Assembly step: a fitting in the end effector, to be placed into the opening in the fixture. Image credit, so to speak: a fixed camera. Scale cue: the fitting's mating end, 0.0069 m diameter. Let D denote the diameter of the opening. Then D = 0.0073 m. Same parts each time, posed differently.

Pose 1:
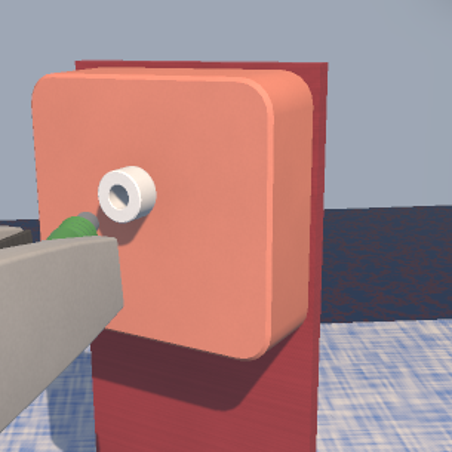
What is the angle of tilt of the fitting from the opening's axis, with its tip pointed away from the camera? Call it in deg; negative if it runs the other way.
18
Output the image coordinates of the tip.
(87, 222)
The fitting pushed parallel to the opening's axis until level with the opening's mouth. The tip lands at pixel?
(122, 210)

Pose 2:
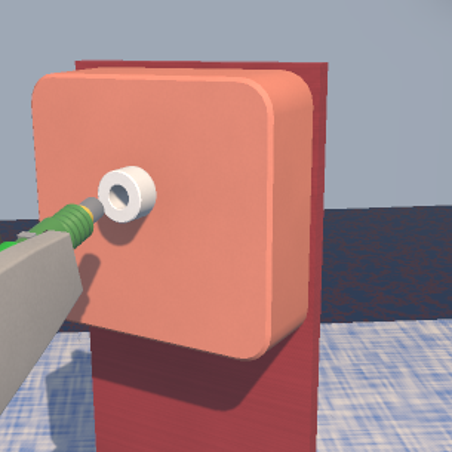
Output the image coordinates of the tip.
(94, 207)
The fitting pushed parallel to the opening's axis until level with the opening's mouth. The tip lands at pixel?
(114, 200)

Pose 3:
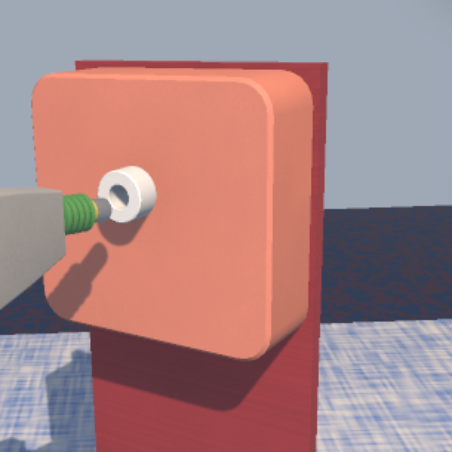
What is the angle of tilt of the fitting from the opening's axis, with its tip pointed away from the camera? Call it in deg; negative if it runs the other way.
-3
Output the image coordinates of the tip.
(103, 209)
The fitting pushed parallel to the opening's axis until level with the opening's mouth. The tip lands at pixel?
(117, 204)

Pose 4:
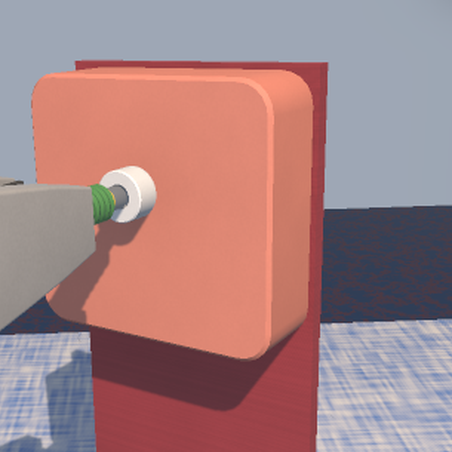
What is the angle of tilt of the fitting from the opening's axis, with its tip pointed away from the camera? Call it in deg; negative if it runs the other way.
0
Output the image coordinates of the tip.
(117, 196)
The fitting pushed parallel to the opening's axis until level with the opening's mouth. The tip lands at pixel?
(118, 196)

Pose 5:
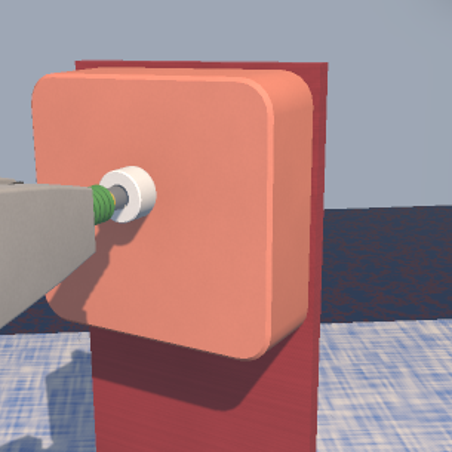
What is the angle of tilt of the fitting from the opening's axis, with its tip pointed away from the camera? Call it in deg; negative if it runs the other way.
0
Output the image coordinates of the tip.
(117, 197)
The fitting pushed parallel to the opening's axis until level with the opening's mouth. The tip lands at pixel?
(118, 197)

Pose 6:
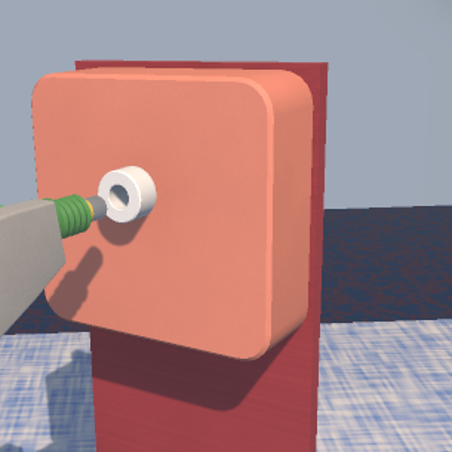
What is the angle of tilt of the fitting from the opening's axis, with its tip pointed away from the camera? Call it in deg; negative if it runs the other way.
-4
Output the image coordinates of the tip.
(98, 207)
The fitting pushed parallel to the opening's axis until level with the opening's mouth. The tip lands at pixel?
(116, 201)

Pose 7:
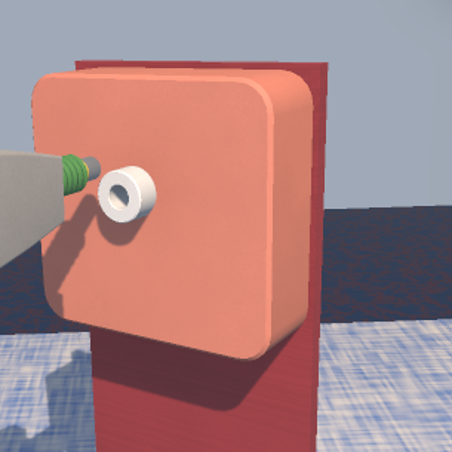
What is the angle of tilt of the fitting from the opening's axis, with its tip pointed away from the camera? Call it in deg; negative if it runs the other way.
0
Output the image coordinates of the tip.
(92, 167)
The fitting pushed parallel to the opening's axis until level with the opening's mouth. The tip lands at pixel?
(98, 166)

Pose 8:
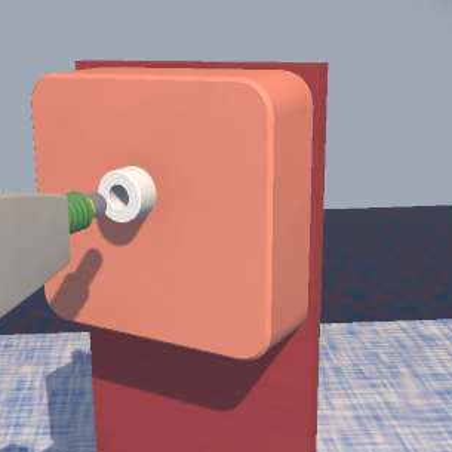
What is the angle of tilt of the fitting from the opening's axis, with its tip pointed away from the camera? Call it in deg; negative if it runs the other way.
0
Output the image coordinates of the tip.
(97, 204)
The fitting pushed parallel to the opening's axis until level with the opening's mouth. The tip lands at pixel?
(118, 197)
